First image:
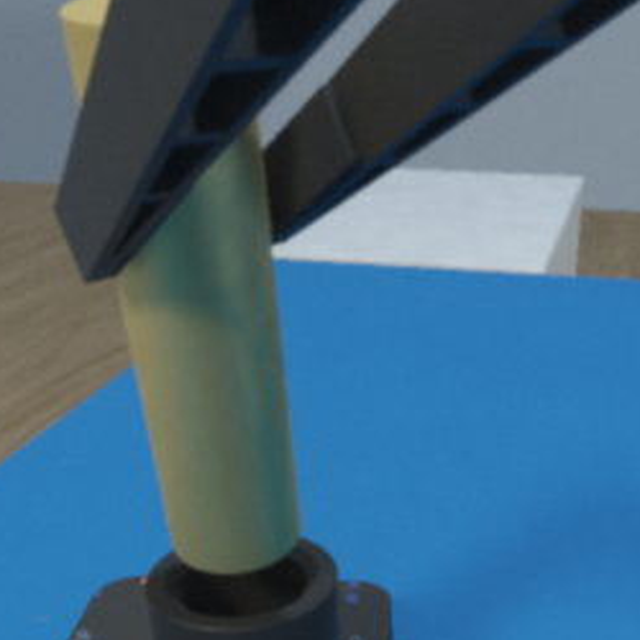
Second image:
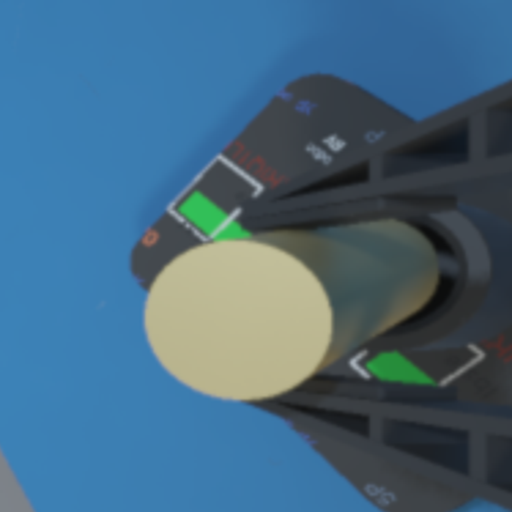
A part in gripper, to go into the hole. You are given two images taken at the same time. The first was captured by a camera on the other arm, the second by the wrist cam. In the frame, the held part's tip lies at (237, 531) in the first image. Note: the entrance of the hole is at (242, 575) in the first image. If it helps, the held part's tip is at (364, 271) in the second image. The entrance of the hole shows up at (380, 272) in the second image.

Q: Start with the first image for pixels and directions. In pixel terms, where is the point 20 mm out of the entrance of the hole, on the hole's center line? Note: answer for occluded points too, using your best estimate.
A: (233, 483)
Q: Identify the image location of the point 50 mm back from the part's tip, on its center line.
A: (198, 284)
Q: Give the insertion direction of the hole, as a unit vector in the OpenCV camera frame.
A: [0.00, 0.87, 0.50]
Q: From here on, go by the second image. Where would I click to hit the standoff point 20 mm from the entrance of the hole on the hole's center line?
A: (348, 269)
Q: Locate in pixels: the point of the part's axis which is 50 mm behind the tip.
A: (303, 294)
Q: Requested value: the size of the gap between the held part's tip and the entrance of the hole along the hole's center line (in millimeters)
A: 9.7 mm
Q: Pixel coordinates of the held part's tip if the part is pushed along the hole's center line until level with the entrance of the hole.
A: (379, 272)
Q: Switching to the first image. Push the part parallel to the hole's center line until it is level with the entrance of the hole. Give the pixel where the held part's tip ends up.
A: (241, 574)
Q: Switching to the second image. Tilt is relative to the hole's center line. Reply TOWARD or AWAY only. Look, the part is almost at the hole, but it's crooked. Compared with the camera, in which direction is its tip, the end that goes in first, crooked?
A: AWAY
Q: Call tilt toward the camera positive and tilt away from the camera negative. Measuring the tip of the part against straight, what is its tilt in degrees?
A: -7°
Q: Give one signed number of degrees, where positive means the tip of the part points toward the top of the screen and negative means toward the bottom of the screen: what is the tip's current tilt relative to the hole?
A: 6
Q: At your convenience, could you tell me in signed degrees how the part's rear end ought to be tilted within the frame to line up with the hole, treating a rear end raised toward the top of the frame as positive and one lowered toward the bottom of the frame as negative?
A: +6°
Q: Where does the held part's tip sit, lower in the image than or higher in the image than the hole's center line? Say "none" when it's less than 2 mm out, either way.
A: none
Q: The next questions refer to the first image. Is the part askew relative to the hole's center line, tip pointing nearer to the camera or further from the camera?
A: further
